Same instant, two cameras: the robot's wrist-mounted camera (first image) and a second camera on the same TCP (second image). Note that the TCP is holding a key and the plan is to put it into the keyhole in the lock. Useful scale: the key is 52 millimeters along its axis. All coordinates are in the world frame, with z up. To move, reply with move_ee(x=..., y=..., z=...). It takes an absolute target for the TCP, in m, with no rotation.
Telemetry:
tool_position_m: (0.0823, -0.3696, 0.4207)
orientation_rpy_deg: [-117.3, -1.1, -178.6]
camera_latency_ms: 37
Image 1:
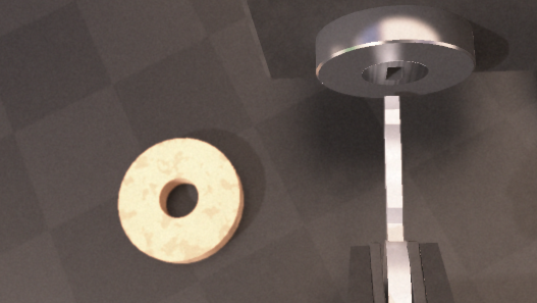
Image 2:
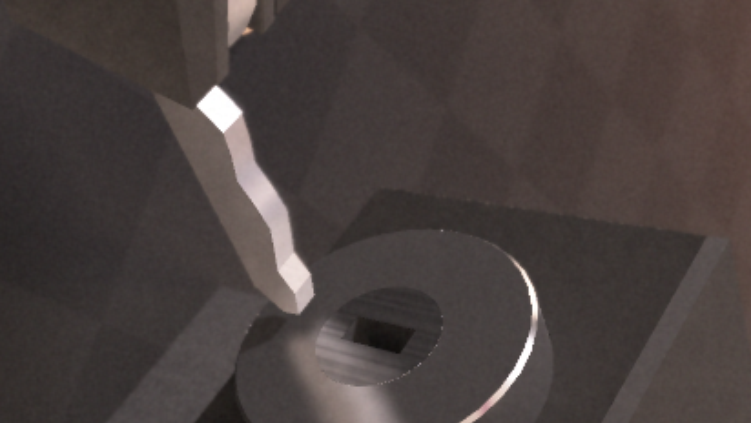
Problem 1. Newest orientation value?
[-117.3, -1.1, -178.6]
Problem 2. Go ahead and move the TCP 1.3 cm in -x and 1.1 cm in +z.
move_ee(x=0.0693, y=-0.3696, z=0.4317)
